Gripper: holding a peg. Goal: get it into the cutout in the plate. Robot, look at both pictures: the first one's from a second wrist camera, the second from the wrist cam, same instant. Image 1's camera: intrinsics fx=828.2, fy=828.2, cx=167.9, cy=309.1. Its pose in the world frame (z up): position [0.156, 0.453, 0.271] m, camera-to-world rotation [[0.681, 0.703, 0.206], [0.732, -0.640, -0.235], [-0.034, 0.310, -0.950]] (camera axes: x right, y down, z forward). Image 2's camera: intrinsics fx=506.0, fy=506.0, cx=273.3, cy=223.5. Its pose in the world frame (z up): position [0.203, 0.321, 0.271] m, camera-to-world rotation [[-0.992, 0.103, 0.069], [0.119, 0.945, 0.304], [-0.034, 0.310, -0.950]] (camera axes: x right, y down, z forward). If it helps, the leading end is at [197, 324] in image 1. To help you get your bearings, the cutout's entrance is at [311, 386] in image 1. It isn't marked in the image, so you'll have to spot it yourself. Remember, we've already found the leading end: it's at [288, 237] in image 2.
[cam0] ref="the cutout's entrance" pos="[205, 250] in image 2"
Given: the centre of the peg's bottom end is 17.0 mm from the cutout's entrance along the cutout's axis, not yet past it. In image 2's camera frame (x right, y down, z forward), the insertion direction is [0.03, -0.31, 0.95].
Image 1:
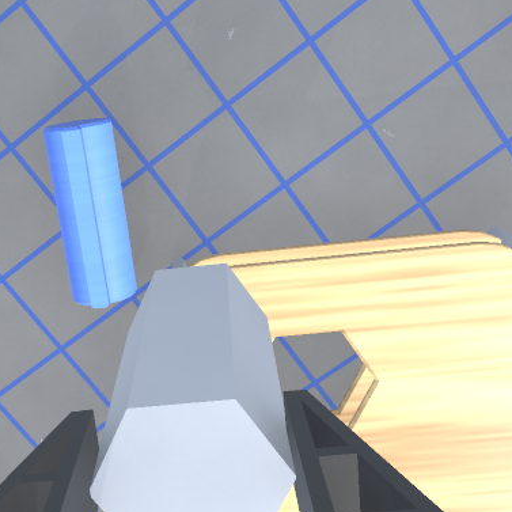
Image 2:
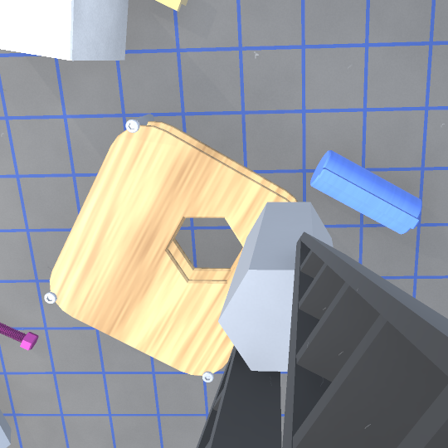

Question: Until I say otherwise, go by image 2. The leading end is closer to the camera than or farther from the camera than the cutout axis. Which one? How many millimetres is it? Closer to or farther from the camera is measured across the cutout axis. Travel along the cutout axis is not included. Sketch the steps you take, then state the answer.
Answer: Image 2: leading end at [288, 237], cutout at [205, 250]
Image 1: leading end at [197, 324], cutout at [311, 386]
Let g be the gap along the axis, d the offset away from image 2's camera, and s the offset to the right in image 2
s ≈ 38.0 mm
In image 2 it looks -21.1 mm out along the axis: 0.39 g + 0.9 d - 0.17 s = -21.1
In image 1 it looks -25.2 mm across the axis (right is positive): 1.0 d - 0.04 s = -25.2
Solving: g = 17.1 mm, d = -23.7 mm
Final answer: Closer, 23.7 mm

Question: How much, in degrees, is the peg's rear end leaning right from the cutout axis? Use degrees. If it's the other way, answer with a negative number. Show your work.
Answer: Leading end at [288, 237]
50 mm back along its center line: [285, 278]
If it were straight, that would be at [288, 282]
The difference has a component of 3.5 px left
At about 2.65 px/mm, that's 3.5 / 2.65 = 1.3 mm
Its rear end leans asin(1.3 / 50) = 1° that way, so its leading end points right
Final answer: -1

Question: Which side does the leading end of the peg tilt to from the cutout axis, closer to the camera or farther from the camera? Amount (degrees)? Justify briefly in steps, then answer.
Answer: If it were straight, the peg would be seen about 20° from end-on
It's seen about 18° from end-on
Its rear end leans 20 - 18 = 2° closer to the camera, so its leading end points farther from the camera
Final answer: Farther, 2°

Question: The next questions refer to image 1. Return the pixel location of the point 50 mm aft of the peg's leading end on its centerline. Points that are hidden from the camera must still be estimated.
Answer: [194, 402]

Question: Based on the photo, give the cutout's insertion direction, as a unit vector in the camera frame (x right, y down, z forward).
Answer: [0.03, -0.31, 0.95]

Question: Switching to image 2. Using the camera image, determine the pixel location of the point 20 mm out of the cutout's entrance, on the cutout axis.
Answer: [199, 265]

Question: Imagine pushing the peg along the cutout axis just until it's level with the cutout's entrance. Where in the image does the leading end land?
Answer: [289, 226]

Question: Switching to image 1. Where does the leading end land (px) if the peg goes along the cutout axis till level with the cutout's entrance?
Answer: [197, 305]

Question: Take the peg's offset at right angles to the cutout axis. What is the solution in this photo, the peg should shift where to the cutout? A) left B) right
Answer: B

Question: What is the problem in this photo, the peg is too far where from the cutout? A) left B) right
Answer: A

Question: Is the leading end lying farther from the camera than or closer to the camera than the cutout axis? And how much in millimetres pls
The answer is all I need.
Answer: Closer, 33.2 mm

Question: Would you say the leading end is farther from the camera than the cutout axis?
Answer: No
